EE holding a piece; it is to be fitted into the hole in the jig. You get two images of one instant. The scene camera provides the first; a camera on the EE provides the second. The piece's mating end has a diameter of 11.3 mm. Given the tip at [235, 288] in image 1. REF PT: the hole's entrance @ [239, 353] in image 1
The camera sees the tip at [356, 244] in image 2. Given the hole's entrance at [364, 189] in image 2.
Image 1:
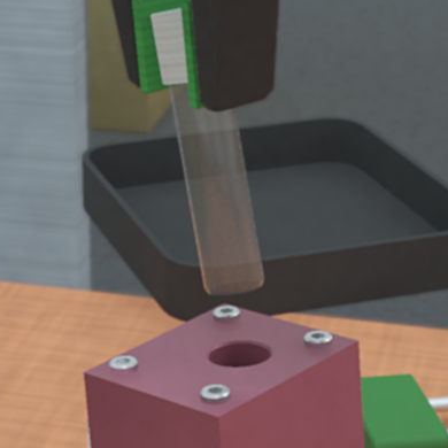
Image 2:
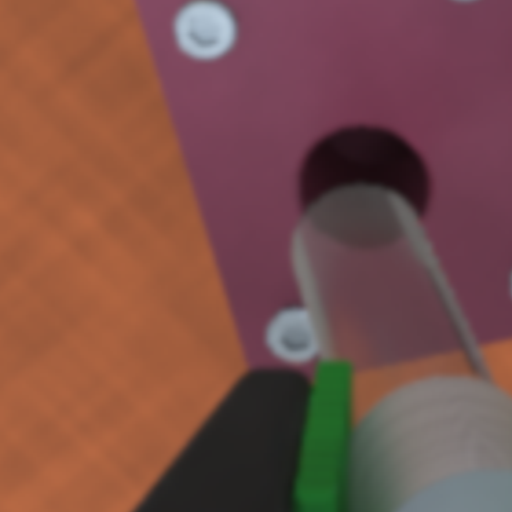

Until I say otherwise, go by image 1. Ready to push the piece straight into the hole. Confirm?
No. Swing the piece's tail end 5.7° to the right and 9.2° toward the viewer, pivoting on its tip. Then guide it straight in.

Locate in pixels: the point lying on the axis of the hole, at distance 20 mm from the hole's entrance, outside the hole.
[232, 255]

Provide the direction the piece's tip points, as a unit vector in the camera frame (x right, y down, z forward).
[0.18, 0.98, 0.09]

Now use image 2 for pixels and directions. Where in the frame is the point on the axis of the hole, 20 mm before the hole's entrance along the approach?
[352, 272]

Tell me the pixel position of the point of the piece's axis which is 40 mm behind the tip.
[439, 462]

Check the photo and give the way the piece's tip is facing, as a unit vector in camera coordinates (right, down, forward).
[-0.22, -0.38, 0.90]

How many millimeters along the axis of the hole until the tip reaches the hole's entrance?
13.4 mm

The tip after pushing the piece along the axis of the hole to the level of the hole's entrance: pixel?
[364, 190]

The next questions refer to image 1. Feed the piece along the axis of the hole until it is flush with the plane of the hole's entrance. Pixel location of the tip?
[239, 353]
